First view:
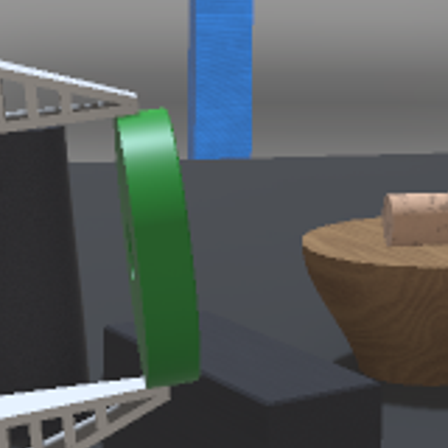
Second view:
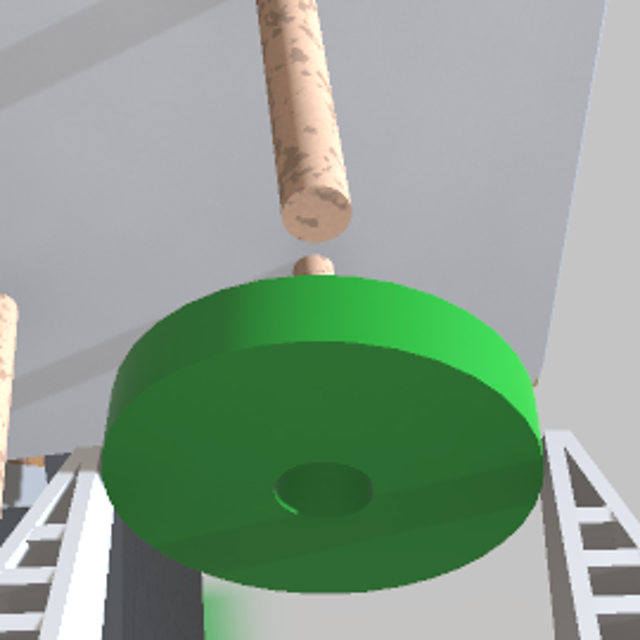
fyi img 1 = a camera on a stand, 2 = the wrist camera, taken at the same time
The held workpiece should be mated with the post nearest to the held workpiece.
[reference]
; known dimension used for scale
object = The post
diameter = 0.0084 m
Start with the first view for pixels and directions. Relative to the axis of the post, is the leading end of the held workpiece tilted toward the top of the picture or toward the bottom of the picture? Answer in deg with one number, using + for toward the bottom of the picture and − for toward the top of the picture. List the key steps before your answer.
Leading end at (181, 243)
10 mm back along its center line: (115, 253)
If it were straight, that would be at (114, 246)
The difference has a component of 7.1 px toward the bottom of the picture
At about 6.55 px/mm, that's 7.1 / 6.55 = 1.1 mm
Its back end leans asin(1.1 / 10) = 6° that way, so its leading end points toward the top of the picture
Answer: -6
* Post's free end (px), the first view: (387, 220)
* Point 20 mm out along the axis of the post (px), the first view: (262, 225)
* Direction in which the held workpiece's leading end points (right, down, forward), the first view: [0.94, -0.11, 0.31]
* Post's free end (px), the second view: (317, 215)
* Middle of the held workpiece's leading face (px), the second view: (324, 428)
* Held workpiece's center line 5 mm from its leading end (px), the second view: (324, 468)
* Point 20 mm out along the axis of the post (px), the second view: (335, 338)
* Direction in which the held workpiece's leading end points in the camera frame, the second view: [-0.01, -0.85, 0.53]
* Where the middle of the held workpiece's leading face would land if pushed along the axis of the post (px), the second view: (296, 214)
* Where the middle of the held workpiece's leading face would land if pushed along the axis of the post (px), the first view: (386, 235)
